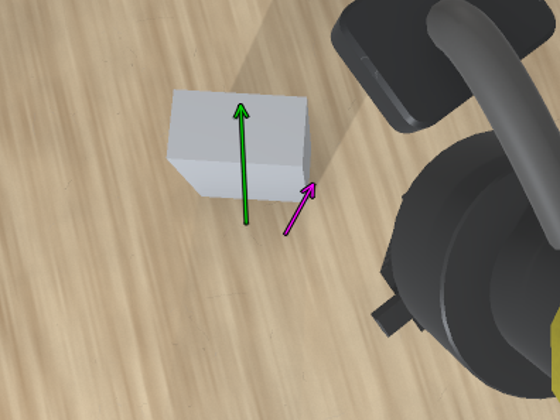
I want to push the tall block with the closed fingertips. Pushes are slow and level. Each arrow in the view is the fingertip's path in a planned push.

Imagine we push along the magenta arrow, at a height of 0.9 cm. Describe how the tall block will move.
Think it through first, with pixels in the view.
The push goes from [285, 234] to [312, 184].
In the view, it goes mostly up.
The center of mass is at [248, 152]. Projected to the push's height, it's at [255, 168].
The push's line passes right of the center of mass.
Pushing up, right of the center of mass, turns it counterclockwise.
Answer: It slides, and turns counterclockwise by about 20° (seen from above).
